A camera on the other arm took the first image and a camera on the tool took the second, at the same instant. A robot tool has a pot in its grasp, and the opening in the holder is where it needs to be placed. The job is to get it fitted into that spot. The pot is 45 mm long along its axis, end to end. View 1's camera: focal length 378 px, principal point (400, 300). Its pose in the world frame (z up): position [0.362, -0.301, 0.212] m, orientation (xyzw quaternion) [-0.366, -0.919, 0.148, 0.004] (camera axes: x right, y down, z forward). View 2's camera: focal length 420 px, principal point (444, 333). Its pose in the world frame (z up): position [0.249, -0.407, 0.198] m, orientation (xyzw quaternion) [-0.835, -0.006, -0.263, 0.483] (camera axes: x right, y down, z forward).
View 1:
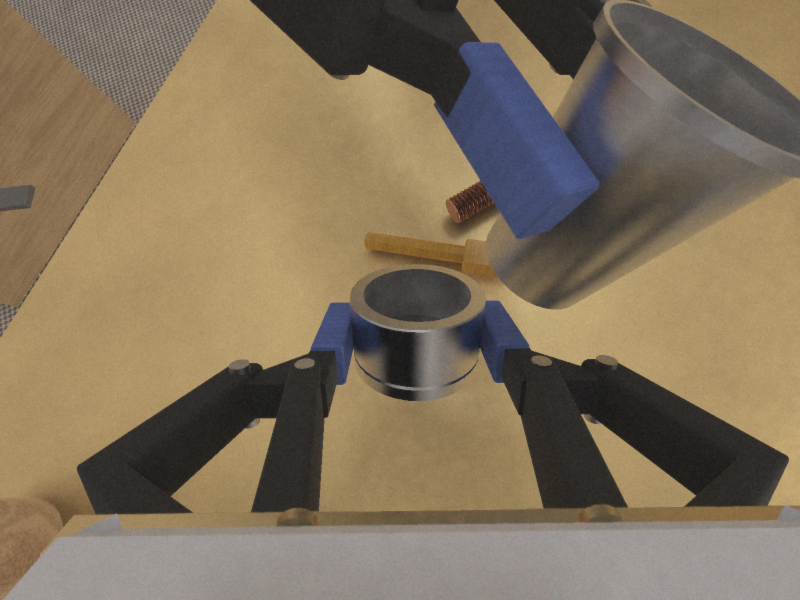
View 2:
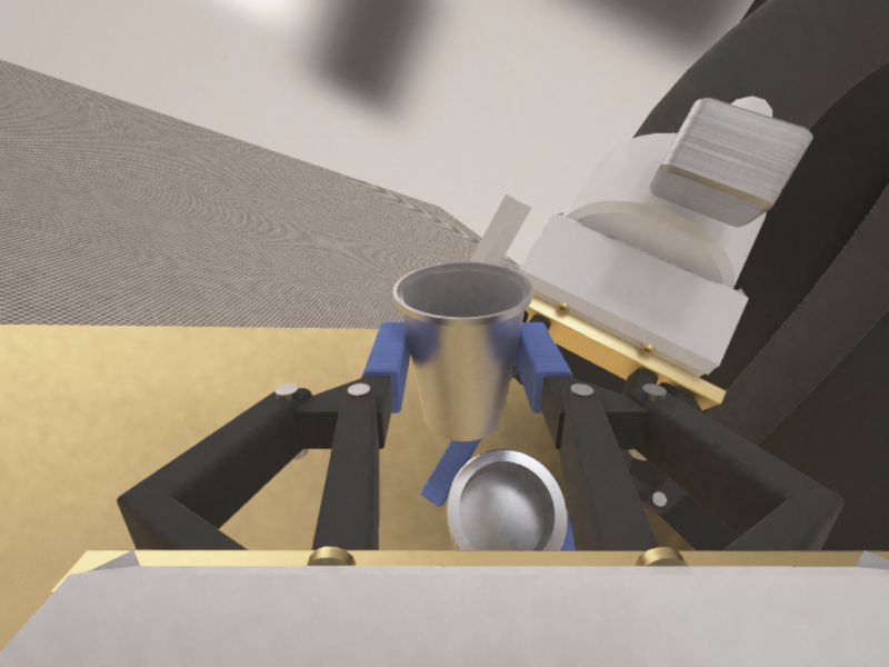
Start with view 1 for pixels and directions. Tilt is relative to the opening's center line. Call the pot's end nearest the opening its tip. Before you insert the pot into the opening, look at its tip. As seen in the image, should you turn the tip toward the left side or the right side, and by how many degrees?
The right side, 22 degrees
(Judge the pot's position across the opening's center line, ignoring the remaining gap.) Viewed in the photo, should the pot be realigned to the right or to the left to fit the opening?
Left
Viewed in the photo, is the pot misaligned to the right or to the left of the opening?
Right
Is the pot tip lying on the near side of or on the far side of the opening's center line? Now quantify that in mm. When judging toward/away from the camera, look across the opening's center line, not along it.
Near side, 10 mm
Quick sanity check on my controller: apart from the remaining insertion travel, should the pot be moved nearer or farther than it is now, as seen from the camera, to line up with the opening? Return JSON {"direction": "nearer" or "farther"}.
{"direction": "farther"}
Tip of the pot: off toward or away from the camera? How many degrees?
Away, 23°
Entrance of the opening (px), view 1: (417, 292)
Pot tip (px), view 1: (535, 261)
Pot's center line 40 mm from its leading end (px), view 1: (687, 106)
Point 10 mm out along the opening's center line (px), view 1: (417, 261)
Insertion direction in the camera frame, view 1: [0.01, 0.86, 0.50]
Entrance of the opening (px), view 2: (506, 510)
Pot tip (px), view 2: (463, 412)
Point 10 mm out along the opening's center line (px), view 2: (510, 507)
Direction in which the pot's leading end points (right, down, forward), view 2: [0.03, 0.86, 0.50]
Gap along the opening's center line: 17 mm
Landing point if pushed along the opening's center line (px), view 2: (462, 426)
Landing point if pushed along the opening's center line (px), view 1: (524, 321)
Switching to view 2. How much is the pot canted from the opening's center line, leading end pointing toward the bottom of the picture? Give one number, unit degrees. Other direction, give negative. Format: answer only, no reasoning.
32
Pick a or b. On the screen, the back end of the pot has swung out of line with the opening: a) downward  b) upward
b
